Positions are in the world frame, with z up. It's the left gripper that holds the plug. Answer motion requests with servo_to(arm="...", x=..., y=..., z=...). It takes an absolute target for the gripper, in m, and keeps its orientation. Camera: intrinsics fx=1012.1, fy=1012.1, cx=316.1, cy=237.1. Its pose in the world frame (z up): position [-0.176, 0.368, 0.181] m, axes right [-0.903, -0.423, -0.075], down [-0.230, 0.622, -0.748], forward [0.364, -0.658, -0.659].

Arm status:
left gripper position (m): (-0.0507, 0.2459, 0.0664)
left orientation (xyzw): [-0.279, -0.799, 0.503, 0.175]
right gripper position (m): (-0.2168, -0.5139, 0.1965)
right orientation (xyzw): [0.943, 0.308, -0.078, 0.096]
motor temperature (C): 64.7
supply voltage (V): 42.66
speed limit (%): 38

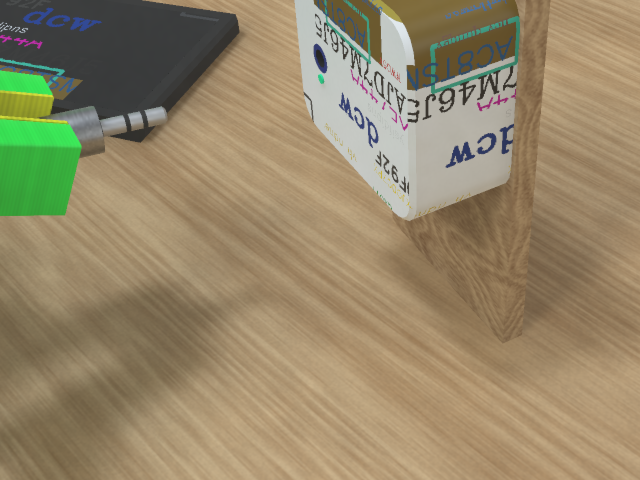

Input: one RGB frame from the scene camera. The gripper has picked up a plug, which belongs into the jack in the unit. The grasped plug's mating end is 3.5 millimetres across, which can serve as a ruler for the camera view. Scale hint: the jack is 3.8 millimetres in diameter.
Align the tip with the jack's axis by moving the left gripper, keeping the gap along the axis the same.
servo_to(arm="left", x=-0.0605, y=0.2537, z=0.0759)
